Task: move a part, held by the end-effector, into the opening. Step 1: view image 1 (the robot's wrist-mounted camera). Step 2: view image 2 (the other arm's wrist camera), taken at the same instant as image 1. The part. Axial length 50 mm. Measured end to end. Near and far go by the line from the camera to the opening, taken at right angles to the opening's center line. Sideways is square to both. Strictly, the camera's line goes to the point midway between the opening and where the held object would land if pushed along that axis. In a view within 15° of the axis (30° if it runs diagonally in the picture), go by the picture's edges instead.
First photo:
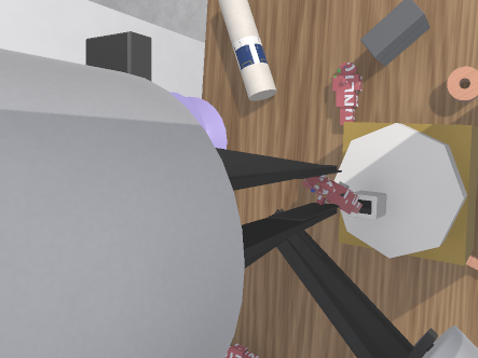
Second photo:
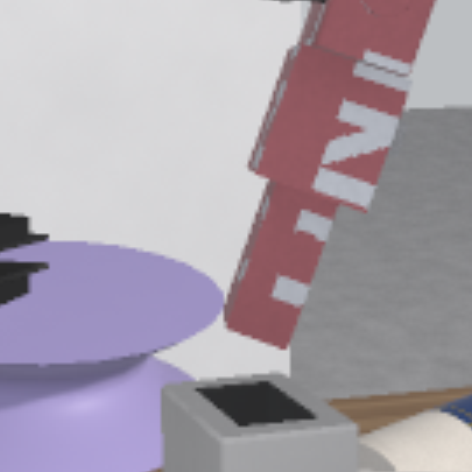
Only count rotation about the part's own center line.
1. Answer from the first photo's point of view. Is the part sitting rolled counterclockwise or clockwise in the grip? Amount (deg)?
Clockwise, 23 deg
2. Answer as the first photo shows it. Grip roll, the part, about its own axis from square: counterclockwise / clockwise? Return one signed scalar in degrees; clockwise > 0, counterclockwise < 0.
23
